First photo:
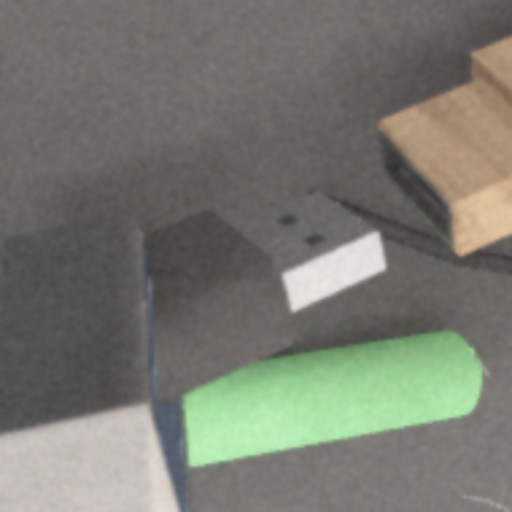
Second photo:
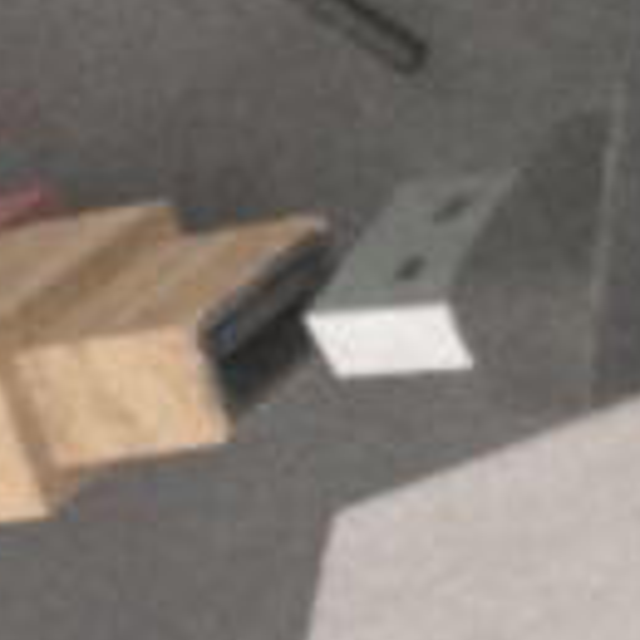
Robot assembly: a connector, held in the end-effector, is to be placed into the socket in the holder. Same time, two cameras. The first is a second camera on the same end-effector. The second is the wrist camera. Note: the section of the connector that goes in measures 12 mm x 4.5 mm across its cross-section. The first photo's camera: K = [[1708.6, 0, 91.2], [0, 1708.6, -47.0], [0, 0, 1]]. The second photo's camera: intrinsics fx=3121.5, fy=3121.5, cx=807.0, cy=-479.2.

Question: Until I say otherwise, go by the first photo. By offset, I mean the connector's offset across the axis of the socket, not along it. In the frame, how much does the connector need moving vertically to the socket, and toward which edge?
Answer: 1 mm, toward the top edge

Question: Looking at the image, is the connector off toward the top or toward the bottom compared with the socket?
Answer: It's off toward the bottom of the image.

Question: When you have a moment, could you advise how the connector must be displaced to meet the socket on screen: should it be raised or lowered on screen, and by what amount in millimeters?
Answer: Raised, 1 mm

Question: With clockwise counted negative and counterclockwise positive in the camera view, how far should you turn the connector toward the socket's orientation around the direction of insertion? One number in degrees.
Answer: -14.0°

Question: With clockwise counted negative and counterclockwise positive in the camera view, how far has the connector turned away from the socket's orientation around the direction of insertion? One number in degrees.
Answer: +14.0°

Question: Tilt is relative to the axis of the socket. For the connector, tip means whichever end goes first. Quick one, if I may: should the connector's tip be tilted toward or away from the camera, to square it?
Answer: Toward

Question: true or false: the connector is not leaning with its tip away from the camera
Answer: false

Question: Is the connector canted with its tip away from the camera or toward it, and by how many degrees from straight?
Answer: Tip away from the camera, 4.1°

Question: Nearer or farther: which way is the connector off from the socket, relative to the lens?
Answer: Farther

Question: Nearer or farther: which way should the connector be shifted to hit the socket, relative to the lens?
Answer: Nearer
